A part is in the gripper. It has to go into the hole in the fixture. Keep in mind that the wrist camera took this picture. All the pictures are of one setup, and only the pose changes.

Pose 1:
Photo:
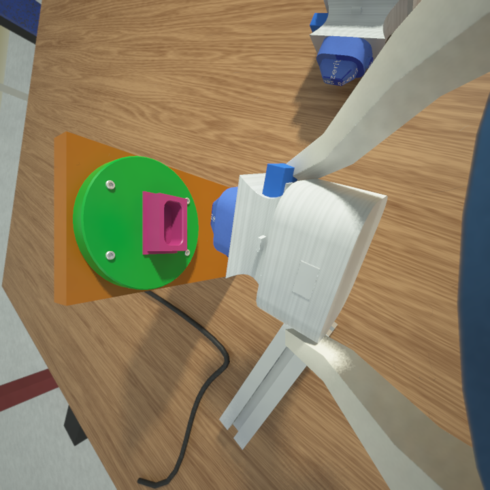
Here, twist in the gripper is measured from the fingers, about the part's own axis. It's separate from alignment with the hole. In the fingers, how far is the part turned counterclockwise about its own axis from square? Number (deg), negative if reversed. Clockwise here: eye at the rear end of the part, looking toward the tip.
16
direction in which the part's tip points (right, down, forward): [-0.79, -0.37, 0.50]
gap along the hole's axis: 3.11 cm

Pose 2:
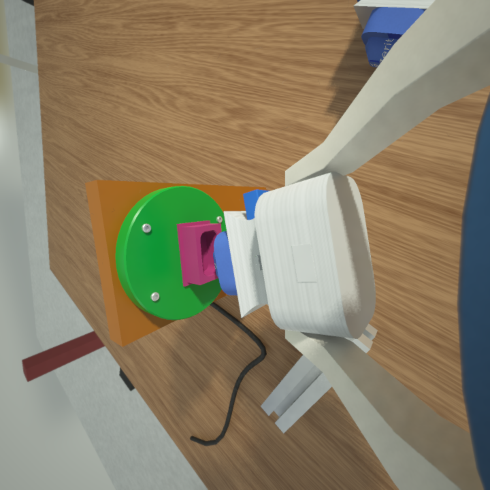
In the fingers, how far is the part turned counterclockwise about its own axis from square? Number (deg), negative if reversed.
7
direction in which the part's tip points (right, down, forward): [-0.76, 0.11, 0.63]
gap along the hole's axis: 0.80 cm
